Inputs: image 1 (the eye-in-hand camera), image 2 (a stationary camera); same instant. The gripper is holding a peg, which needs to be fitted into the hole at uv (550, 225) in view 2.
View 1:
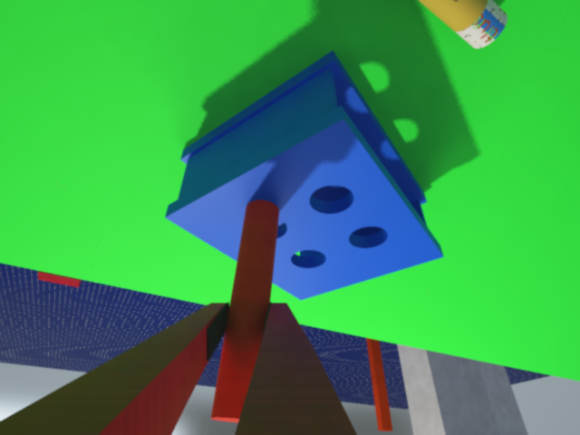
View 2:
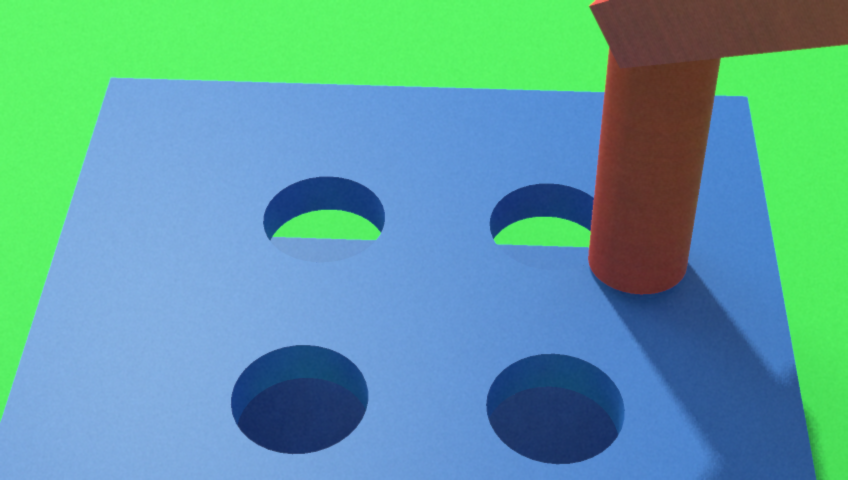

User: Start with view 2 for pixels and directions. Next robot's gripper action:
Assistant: Swing the peg's rear end 4.8 degrees towards the camera, pivoting on its tip. Shift the peg 1.38 cm left and 0.61 cm away from the camera. Then slide it straight in.
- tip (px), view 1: [262, 210]
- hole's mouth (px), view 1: [267, 228]
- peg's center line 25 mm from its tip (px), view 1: [255, 260]
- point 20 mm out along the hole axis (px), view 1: [265, 264]
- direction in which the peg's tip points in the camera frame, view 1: [0.07, -0.82, 0.56]
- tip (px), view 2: [637, 260]
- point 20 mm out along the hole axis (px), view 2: [559, 128]
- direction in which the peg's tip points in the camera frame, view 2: [0.00, 0.76, 0.65]
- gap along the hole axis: 0.08 cm
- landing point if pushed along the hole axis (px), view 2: [636, 264]
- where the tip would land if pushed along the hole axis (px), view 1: [262, 208]

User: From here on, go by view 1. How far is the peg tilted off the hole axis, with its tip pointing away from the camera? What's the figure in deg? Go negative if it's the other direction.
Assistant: -3.5

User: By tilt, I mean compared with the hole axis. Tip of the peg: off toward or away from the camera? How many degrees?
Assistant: Toward, 3.5°

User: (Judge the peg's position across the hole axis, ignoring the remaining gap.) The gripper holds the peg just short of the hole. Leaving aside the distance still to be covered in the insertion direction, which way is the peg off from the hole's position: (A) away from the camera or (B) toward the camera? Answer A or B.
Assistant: B

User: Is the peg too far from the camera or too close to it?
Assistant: Too close to the camera, by 14.8 mm.
